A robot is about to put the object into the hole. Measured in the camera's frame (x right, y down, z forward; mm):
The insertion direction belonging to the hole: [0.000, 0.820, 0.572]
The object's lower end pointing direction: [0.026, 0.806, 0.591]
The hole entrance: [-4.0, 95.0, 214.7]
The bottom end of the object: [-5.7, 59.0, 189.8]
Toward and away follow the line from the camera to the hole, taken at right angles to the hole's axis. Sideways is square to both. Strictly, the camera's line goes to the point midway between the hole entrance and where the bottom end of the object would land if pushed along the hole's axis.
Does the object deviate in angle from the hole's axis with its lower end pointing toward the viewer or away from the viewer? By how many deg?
1.3° away

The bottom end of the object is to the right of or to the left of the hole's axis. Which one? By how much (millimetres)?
2 mm left

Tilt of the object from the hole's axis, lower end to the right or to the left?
right
